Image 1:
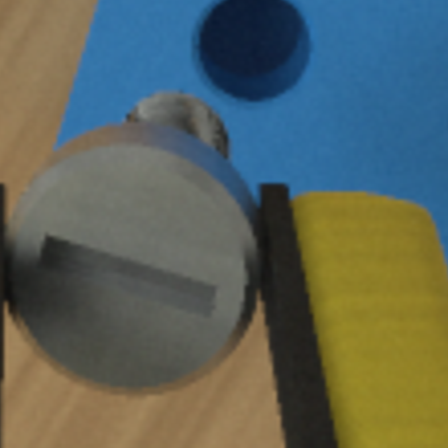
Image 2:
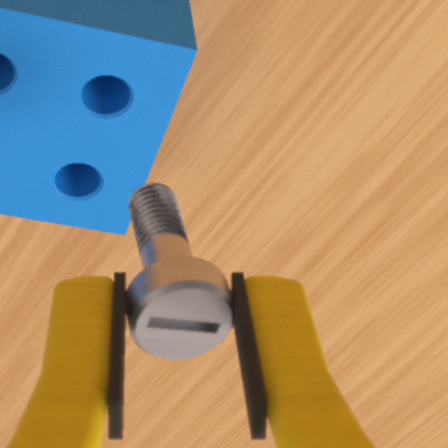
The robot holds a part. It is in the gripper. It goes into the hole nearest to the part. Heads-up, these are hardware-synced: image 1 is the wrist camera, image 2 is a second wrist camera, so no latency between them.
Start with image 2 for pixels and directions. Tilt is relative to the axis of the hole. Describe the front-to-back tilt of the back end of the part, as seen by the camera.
Leaning toward the camera

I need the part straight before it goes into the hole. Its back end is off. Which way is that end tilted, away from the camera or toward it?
Toward the camera.

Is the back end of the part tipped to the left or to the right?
right

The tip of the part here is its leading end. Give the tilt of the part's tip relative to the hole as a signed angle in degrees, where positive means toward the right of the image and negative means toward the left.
-5.6°

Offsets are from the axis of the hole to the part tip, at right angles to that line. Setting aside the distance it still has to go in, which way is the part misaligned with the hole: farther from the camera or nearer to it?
Nearer

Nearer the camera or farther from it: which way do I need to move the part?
Farther from it.

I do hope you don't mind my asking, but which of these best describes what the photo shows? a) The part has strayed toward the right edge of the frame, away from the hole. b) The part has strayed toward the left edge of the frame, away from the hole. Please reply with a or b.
a

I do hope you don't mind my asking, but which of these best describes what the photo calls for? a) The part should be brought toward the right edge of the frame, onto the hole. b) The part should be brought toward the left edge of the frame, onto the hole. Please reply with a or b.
b

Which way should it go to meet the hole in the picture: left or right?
Left
